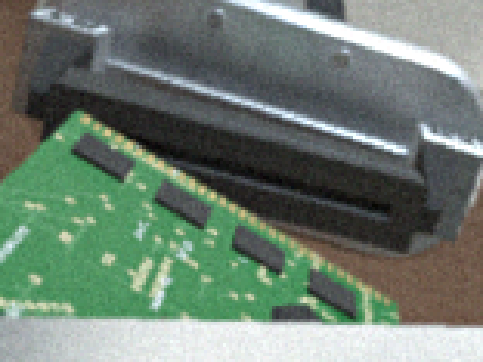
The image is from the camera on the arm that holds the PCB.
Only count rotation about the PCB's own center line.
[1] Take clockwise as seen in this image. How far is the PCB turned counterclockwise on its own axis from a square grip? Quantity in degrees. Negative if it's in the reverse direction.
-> -31

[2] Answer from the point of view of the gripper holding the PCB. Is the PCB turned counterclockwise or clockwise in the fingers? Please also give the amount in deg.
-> clockwise, 31°

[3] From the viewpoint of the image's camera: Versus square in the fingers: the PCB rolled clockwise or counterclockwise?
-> clockwise
